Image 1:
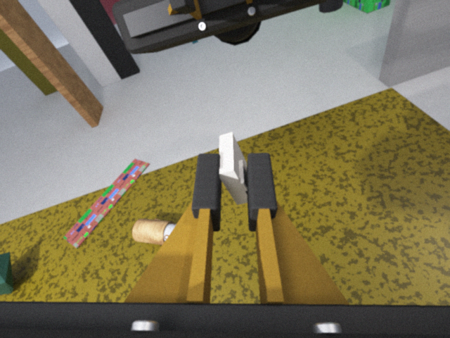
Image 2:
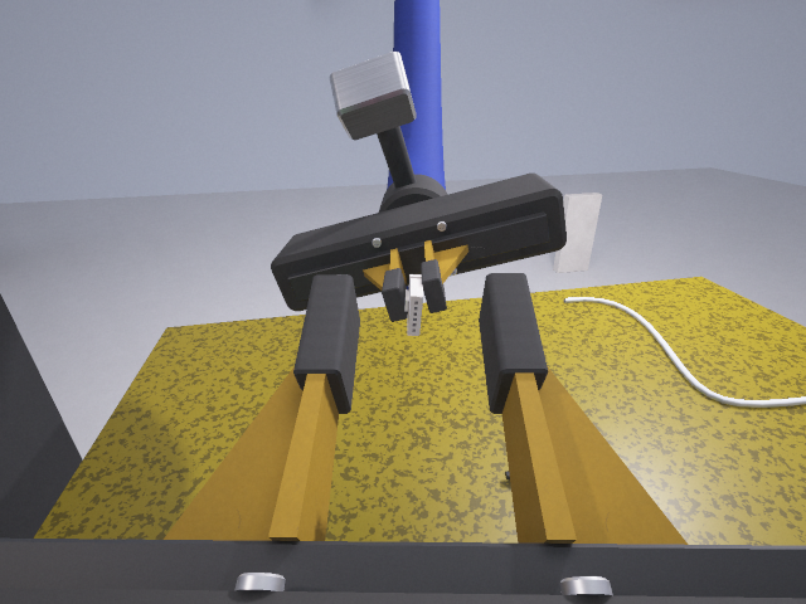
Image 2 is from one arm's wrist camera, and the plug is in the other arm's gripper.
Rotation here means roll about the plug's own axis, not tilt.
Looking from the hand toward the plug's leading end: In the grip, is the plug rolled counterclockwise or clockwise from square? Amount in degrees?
counterclockwise, 19°

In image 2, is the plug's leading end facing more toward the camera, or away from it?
toward
